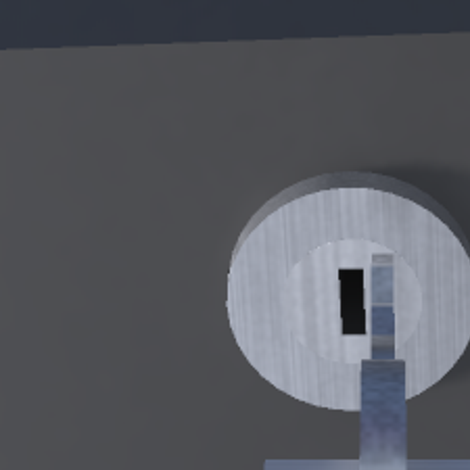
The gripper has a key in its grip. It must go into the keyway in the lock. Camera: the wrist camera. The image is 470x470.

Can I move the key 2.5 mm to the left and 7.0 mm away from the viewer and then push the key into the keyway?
No. Twist the key 2 deg anticlockwise, as seen from its tail end. Then make that move, and push it straight in.
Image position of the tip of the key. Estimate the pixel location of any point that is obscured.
(382, 264)
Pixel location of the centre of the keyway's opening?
(352, 301)
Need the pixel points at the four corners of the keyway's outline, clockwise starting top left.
(338, 268), (363, 267), (366, 334), (341, 335)
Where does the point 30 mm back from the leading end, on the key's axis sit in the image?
(382, 452)
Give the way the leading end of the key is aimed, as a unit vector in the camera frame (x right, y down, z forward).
[0.00, -0.44, 0.90]
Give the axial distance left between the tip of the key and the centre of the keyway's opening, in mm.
6.6 mm
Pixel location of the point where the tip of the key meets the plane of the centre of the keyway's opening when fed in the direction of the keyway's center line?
(382, 230)
